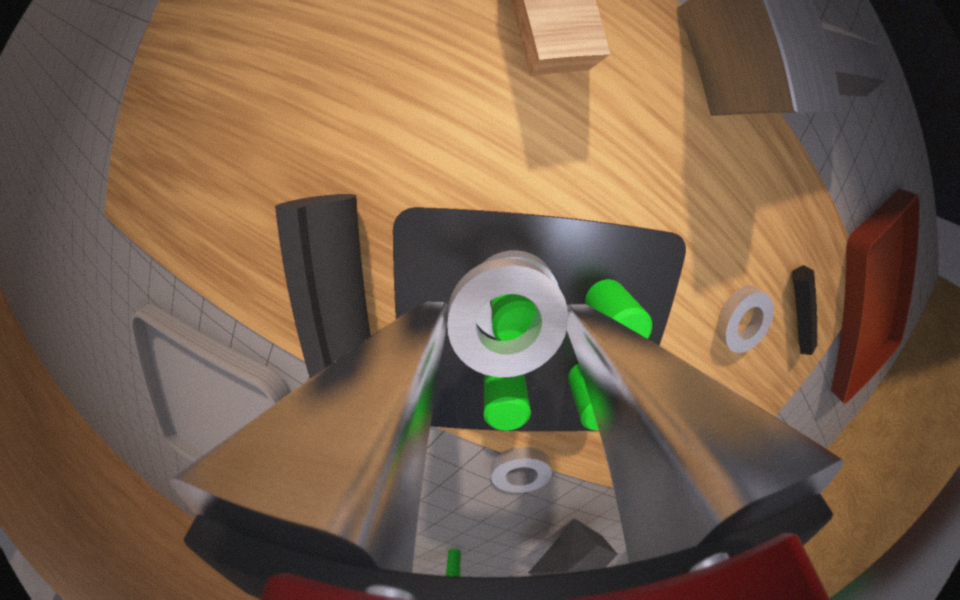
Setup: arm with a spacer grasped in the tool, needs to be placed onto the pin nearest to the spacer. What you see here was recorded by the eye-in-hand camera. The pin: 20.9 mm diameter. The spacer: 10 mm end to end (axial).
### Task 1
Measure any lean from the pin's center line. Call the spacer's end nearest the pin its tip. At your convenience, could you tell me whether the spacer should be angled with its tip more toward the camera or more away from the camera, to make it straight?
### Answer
Toward
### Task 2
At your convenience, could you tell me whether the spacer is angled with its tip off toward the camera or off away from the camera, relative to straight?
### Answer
Away
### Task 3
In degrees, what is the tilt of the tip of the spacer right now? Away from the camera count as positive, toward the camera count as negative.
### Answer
+3°
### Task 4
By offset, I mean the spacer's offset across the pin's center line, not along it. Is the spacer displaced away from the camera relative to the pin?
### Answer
No
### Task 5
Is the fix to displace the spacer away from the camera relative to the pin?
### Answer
Yes
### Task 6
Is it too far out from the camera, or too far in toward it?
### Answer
Too far in toward the camera, 8.3 mm.
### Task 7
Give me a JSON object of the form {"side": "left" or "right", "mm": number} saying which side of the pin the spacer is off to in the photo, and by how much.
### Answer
{"side": "left", "mm": 4.6}
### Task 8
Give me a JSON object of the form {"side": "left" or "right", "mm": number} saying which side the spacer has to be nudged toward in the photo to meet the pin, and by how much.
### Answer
{"side": "right", "mm": 4.6}
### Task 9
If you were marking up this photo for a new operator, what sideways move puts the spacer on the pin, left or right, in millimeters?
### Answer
Right, 4.6 mm
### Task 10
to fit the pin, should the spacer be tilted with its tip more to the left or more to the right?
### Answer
right
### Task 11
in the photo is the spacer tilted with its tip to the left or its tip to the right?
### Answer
left
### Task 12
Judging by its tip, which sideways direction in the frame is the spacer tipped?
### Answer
Left
